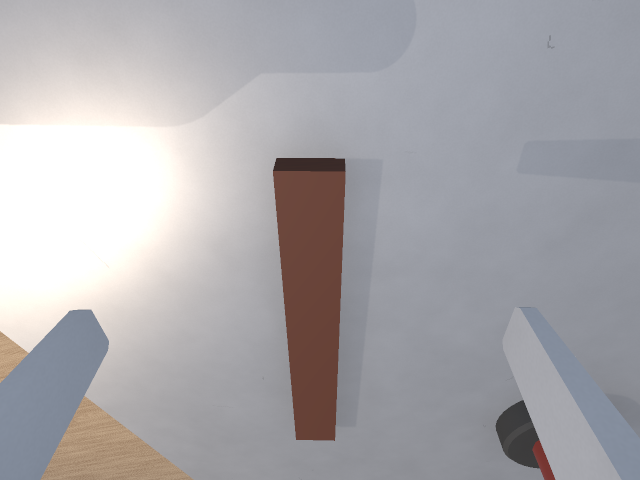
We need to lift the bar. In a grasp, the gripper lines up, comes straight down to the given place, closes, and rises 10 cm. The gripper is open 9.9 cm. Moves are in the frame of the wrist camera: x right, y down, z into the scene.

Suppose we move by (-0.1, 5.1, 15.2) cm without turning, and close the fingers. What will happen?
The fingers miss it, and close on air.

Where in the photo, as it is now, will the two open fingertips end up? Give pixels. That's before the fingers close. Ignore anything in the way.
(234, 351) and (388, 351)
